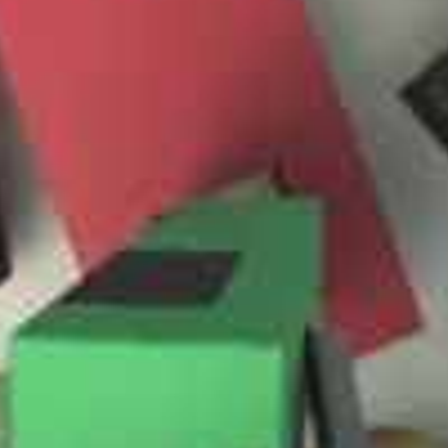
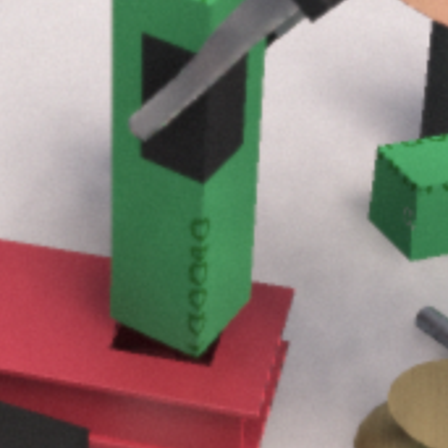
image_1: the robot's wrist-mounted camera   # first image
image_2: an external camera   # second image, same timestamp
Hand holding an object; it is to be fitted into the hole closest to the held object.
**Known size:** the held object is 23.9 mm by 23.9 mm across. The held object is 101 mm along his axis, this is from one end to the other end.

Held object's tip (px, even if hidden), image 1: [250, 267]
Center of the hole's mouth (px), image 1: [238, 255]
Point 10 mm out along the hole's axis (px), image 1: [243, 261]
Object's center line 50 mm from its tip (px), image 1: [216, 335]
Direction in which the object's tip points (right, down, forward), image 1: [0.21, 0.07, 0.98]
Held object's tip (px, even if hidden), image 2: [180, 309]
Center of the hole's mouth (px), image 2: [169, 328]
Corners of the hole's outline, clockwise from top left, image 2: [130, 293], [228, 310], [209, 365], [108, 347]
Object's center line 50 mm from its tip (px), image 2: [185, 147]
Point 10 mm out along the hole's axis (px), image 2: [172, 293]
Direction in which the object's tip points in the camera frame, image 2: [0.03, 0.77, 0.64]
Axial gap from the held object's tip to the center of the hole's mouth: 5.3 mm
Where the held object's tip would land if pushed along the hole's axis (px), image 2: [179, 328]
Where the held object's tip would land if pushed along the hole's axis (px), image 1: [248, 264]
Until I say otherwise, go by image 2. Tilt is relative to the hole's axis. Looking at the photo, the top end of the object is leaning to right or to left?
left
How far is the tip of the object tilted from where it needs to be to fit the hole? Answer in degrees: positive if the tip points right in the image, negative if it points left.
+2°
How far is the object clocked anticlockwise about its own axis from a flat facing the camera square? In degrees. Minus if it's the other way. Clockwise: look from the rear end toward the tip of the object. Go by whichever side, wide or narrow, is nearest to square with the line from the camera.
-31
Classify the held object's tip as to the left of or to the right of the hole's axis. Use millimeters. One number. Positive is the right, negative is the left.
2.3
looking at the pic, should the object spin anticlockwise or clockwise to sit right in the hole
anticlockwise
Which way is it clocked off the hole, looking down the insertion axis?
Clockwise
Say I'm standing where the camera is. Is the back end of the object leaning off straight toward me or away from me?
Toward
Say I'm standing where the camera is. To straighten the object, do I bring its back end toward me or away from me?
Away
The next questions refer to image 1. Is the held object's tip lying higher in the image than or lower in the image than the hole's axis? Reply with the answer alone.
Lower
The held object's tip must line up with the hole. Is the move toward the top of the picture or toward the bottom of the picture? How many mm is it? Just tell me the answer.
Up, 1.7 mm
